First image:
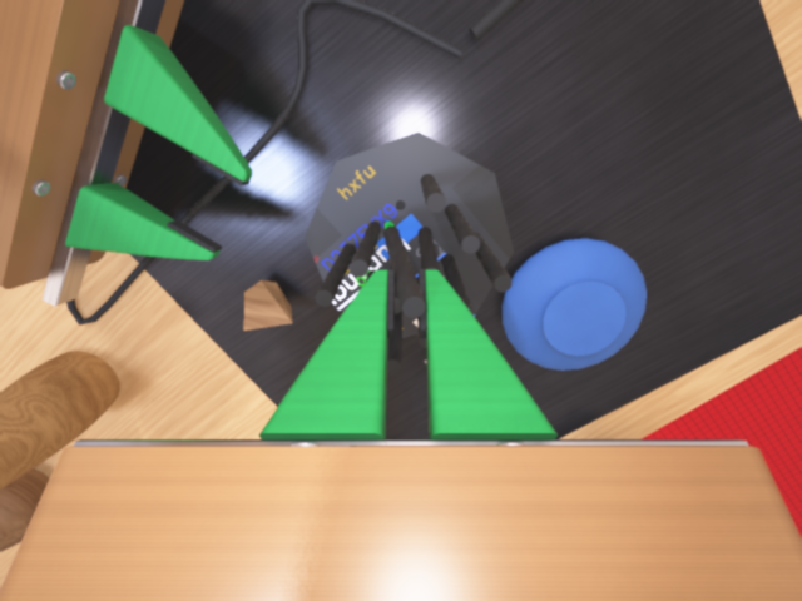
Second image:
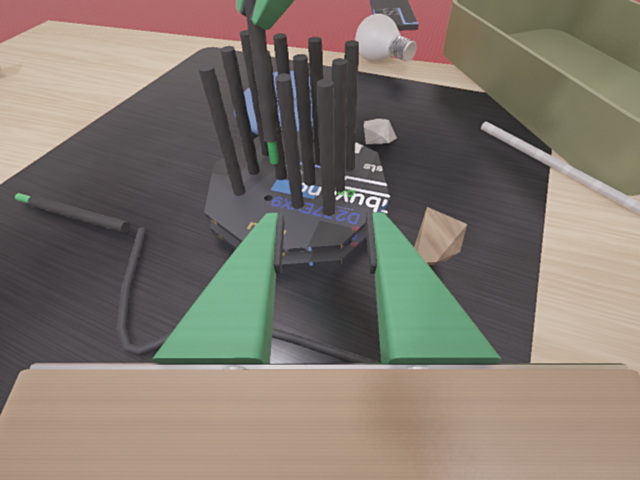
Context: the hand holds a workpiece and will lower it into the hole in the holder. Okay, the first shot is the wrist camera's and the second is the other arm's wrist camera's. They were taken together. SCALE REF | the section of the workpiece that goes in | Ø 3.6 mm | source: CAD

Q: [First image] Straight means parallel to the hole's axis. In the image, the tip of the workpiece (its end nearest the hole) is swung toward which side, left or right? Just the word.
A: left
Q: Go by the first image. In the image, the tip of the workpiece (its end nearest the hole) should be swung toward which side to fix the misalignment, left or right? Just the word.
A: right
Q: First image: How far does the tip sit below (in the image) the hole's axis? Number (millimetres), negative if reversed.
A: +5
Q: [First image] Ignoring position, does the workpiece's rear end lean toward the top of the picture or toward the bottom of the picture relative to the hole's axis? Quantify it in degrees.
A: Down, 4.1°
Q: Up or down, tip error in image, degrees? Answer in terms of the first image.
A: Up 4.1°
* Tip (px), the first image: x=389, y=226
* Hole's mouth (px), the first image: x=400, y=205
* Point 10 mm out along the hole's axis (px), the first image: x=400, y=209
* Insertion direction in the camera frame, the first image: [0.02, -0.37, 0.93]
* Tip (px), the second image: x=274, y=161
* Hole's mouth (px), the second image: x=268, y=198
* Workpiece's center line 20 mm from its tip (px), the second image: x=268, y=115
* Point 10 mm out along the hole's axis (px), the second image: x=264, y=181
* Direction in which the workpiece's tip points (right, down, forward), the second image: [0.04, 0.75, 0.66]
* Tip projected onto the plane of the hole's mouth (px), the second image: x=280, y=199
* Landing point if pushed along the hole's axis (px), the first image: x=391, y=215
